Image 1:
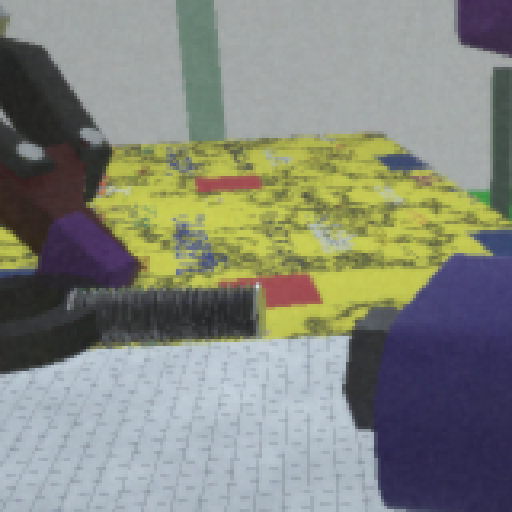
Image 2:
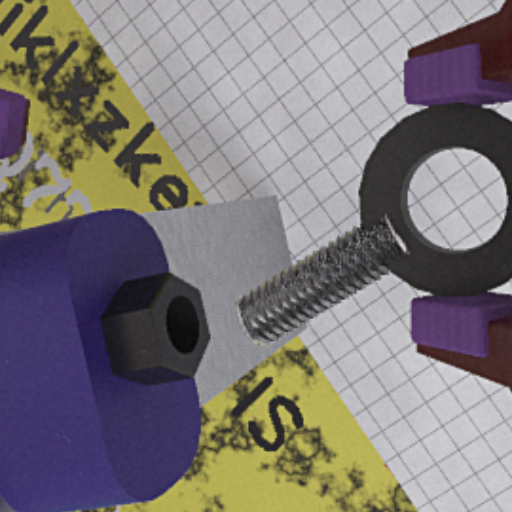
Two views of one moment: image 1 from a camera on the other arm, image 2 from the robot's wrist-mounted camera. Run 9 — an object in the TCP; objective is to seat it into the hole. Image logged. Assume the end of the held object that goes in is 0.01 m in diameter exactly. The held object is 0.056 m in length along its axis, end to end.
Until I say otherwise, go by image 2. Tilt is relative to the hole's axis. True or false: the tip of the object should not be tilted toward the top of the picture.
False

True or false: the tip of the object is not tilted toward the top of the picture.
True

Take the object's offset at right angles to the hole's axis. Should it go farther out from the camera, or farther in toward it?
Farther out from the camera, 7.7 mm.

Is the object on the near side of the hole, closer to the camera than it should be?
Yes

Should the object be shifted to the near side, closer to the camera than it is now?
No

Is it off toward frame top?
No

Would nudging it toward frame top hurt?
No
